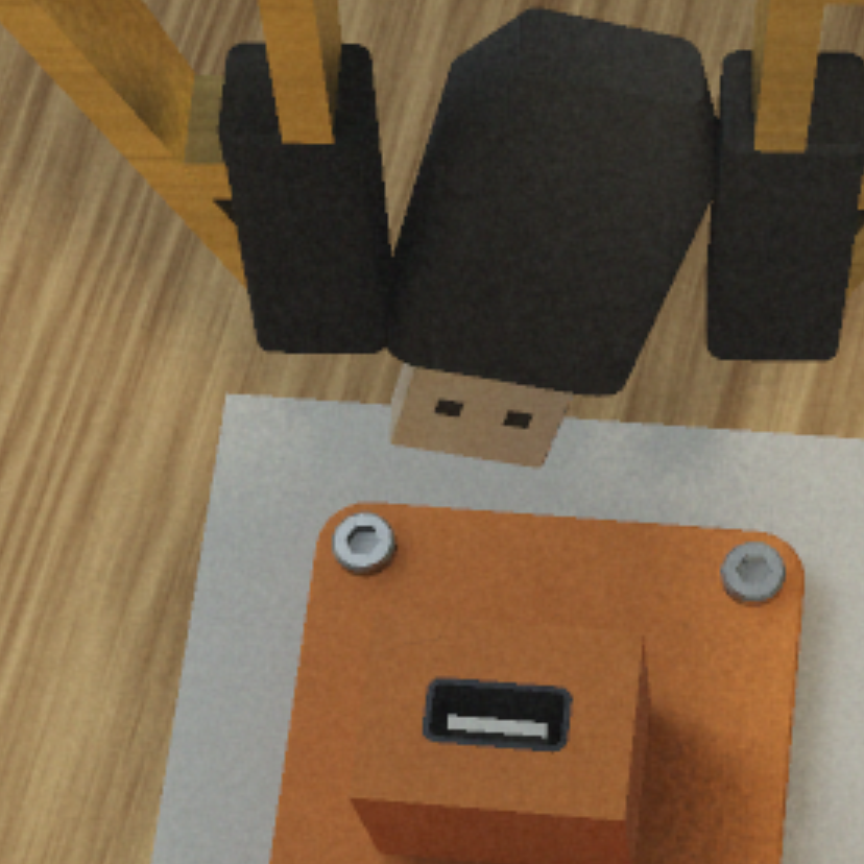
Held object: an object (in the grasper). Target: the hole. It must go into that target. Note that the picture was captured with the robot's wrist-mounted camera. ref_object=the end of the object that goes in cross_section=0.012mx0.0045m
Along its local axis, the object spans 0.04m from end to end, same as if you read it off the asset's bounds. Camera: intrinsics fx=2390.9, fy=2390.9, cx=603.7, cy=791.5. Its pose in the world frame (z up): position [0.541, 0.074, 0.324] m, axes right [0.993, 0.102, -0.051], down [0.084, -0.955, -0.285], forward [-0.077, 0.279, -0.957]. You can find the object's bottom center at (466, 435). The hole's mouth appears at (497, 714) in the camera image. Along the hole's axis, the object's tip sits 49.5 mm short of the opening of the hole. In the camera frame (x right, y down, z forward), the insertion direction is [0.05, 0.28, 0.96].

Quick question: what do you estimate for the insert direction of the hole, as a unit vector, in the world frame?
[0.00, 0.00, -1.00]

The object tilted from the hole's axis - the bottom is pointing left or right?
left

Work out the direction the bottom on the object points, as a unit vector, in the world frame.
[-0.30, -0.24, -0.92]

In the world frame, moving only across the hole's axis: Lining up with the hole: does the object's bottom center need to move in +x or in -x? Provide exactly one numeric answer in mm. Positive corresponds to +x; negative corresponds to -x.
-1.6

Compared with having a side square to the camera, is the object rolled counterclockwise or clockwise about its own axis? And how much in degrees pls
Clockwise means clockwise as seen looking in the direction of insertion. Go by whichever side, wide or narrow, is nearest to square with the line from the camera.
counterclockwise, 16°

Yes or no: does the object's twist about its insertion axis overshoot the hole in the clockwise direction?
No

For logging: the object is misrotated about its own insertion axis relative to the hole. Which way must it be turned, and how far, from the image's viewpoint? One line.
clockwise 5 degrees

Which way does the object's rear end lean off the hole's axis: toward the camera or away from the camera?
away

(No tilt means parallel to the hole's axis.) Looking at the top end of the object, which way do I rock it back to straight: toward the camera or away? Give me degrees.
Toward the camera, 8°

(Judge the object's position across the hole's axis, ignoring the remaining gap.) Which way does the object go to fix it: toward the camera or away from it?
Toward the camera, 5.4 mm.

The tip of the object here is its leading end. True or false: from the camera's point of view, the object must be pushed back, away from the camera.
False

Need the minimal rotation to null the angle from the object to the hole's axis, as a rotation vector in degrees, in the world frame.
[14, -18, 0]
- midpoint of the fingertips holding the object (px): (548, 312)
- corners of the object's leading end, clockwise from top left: (390, 399), (541, 424), (541, 470), (389, 446)
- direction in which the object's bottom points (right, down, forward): [-0.28, 0.47, 0.84]
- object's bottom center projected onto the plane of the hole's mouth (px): (520, 653)
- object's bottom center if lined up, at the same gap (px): (436, 509)
